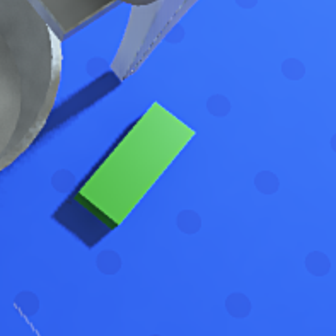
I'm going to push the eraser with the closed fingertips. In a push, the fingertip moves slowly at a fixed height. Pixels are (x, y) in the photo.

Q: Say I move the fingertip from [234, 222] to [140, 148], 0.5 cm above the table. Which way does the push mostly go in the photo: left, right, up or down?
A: left

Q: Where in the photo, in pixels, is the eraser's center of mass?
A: [133, 165]

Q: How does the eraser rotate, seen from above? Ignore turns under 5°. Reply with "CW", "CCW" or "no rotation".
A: CCW
